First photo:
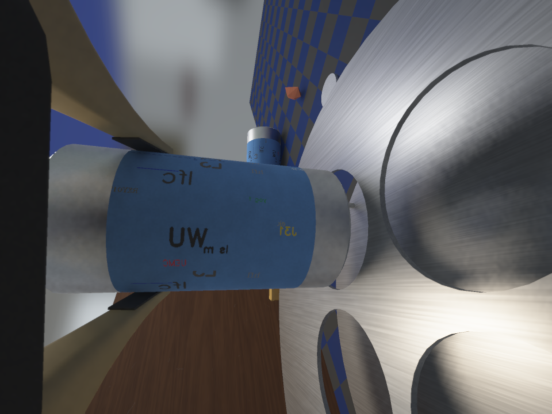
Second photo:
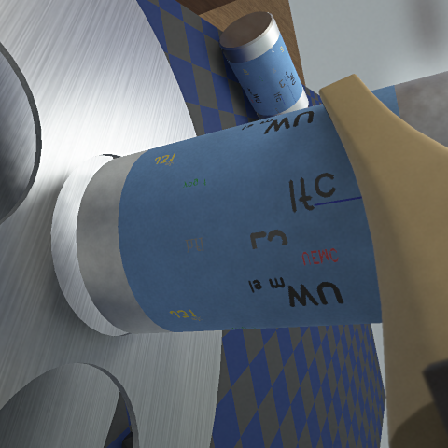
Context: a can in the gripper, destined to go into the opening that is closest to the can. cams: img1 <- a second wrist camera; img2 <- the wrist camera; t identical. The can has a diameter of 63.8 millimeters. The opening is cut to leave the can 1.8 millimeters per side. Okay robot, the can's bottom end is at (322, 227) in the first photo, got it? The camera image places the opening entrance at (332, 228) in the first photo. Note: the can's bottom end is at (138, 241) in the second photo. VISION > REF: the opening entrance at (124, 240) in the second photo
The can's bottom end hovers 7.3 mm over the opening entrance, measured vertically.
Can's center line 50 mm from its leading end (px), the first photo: (232, 224)
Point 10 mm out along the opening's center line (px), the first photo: (316, 227)
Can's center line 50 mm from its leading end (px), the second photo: (263, 222)
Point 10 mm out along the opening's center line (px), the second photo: (145, 237)
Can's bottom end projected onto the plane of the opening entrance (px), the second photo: (122, 244)
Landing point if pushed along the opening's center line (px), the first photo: (333, 228)

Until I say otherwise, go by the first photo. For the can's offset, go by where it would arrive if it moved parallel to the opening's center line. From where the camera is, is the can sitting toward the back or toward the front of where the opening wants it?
front

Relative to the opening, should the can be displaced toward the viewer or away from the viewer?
Away from the viewer
